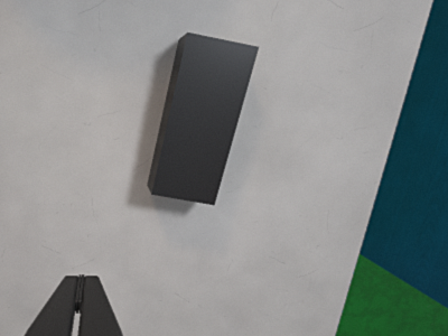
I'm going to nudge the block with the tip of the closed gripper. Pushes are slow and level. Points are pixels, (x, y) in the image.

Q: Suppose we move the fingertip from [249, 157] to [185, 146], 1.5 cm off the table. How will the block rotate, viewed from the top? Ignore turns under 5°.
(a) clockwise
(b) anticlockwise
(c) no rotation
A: a
